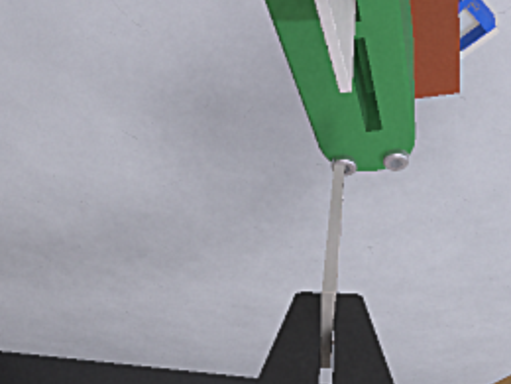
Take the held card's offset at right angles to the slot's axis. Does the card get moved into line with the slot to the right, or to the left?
right
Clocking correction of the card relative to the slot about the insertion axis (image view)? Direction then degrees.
CCW 14 deg
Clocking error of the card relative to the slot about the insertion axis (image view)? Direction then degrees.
CW 14 deg
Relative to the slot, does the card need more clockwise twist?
No.
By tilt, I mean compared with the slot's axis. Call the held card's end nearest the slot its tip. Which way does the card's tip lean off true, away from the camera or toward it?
Away
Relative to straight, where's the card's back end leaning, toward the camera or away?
It's leaning toward the camera.
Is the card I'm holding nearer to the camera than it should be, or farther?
It's farther than it should be.
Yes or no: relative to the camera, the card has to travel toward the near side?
Yes
